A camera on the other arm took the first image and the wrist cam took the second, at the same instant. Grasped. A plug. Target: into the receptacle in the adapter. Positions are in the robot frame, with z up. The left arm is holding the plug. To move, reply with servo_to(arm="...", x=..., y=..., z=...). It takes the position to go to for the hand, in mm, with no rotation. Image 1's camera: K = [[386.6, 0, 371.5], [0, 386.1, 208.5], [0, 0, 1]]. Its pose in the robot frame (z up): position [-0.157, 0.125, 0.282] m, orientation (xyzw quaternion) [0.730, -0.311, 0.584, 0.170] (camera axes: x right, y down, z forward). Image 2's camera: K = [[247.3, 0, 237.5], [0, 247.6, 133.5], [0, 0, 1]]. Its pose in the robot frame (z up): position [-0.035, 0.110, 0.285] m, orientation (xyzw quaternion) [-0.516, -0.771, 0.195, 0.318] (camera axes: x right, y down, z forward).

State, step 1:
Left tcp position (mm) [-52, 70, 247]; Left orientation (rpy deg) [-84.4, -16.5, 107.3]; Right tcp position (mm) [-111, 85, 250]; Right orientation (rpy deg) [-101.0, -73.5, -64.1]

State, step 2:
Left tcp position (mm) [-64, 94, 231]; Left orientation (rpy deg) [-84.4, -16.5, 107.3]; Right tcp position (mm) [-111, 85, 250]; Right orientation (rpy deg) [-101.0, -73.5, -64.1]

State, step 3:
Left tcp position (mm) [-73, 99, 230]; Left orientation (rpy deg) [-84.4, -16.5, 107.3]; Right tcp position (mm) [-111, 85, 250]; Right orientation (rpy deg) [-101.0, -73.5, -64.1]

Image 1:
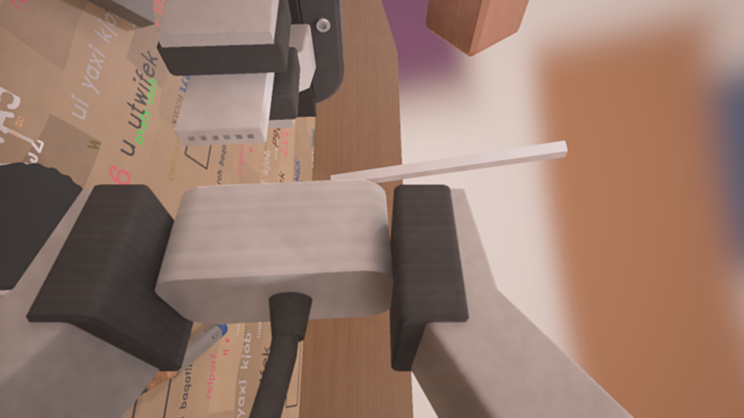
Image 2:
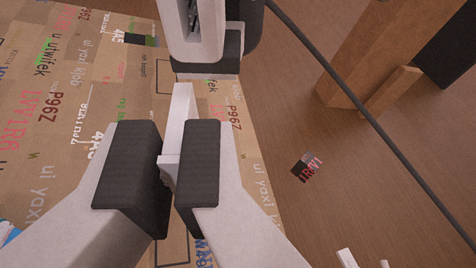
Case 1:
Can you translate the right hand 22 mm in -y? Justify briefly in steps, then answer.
Now at [-111, 85, 250]
Move by [0, -22, 0]
x: -111 + 0 = -111
y: 85 - 22 = 63
z: 250 + 0 = 250
Answer: servo_to(arm="right", x=-111, y=63, z=250)
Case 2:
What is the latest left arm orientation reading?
[-84.4, -16.5, 107.3]
